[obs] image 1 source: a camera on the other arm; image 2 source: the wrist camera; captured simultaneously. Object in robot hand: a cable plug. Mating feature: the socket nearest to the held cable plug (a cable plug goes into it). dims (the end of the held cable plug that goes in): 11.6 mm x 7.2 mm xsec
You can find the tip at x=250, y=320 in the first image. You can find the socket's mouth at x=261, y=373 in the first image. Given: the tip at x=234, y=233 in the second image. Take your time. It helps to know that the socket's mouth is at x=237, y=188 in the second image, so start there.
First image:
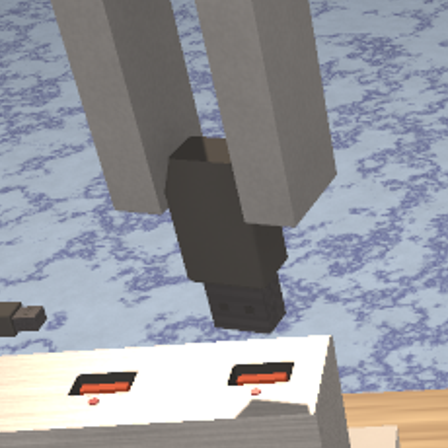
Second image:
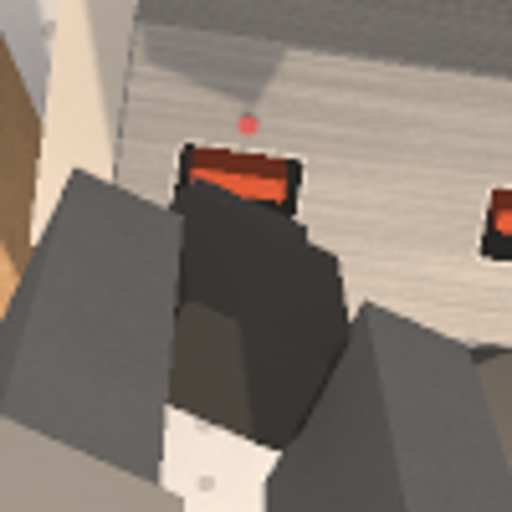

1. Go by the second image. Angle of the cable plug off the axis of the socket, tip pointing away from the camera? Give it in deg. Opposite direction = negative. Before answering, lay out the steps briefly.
If it were straight, the cable plug would be seen about 24° from end-on
It's seen about 18° from end-on
Its rear end leans 24 - 18 = 6° toward the camera, so its tip points away from the camera
Answer: 6

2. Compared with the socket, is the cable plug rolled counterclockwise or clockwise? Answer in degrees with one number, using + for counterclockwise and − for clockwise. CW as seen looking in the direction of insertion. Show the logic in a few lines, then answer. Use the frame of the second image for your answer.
Across its tip, its midline runs from x=177, y=207 to x=291, y=259
Matched to the socket, that would run from x=171, y=224 to x=296, y=242
So it's rolled about 17° clockwise
Answer: -17

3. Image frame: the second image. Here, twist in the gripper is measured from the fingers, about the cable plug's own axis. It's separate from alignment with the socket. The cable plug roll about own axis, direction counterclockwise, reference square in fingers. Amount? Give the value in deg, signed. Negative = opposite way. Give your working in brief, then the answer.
Across its tip, its midline runs from x=177, y=207 to x=291, y=259
Square in the fingers, that would run from x=177, y=207 to x=291, y=259
So it's rolled about 0°
Answer: 0

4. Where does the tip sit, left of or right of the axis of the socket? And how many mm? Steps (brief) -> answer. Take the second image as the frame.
Tip at x=234, y=233, socket at x=237, y=188
Gap along the axis ≈ 11.6 mm
Pushed straight in, it lands at x=236, y=186
Its miss has a component of 1.7 px left
Scale that way ≈ 10.22 px/mm
Offset = 1.7 / 10.22 = 0.2 mm
Answer: 0.2 mm left

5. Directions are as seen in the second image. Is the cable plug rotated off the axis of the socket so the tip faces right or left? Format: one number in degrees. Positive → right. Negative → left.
-1

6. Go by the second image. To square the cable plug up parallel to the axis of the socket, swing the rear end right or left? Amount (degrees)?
1° left
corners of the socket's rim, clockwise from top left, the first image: x=233, y=364, x=295, y=361, x=289, y=382, x=226, y=386
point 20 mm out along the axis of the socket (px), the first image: x=241, y=279
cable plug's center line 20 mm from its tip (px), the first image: x=228, y=225
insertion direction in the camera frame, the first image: [0.08, 0.82, 0.57]
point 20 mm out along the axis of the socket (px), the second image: x=234, y=273
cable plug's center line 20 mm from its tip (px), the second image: x=234, y=309
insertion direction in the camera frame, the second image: [-0.01, -0.28, 0.96]
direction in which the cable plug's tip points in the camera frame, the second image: [-0.02, -0.19, 0.98]
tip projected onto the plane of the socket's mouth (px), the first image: x=261, y=374
